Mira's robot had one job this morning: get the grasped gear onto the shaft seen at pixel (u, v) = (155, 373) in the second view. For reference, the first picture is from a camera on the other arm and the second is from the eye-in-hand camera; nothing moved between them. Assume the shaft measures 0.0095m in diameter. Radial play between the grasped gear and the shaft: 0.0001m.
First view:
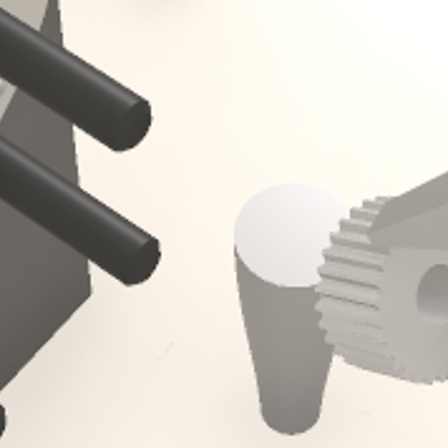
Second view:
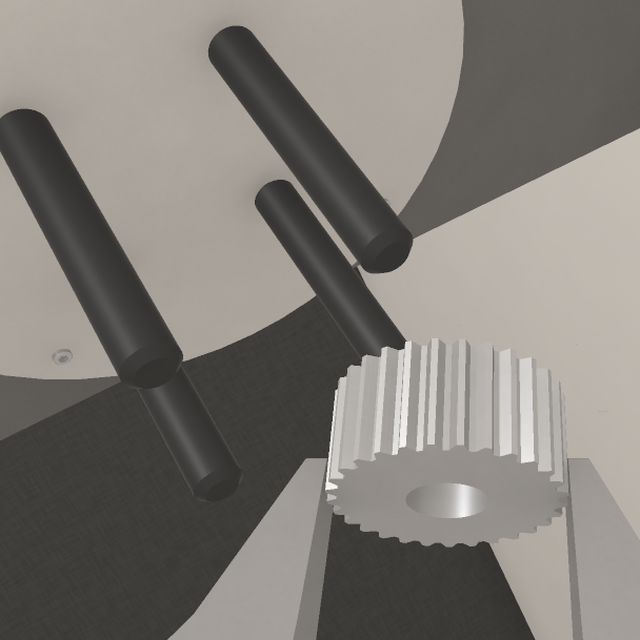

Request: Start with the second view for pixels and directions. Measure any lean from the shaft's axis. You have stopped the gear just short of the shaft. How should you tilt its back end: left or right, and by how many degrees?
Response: Right, 33°

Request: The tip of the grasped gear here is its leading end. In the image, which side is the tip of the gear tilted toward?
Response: Right

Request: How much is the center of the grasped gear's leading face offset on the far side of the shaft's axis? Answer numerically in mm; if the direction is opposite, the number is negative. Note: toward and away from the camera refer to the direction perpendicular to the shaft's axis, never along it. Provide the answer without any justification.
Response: -11.9
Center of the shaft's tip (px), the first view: (138, 131)
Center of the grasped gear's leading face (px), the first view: (377, 282)
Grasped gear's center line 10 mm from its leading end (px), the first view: (422, 291)
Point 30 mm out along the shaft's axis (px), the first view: (294, 231)
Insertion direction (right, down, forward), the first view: [-0.79, -0.46, 0.42]
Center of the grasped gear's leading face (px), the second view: (450, 402)
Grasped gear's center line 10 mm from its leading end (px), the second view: (448, 475)
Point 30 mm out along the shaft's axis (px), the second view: (244, 535)
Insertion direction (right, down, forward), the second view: [-0.55, -0.71, 0.44]
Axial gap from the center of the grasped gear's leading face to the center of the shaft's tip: 35.7 mm
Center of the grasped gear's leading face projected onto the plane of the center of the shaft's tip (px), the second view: (316, 218)
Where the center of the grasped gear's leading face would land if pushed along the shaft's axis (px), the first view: (204, 171)

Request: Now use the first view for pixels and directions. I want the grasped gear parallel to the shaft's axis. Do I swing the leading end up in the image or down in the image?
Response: Up

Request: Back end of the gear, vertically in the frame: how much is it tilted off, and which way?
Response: 15°, up
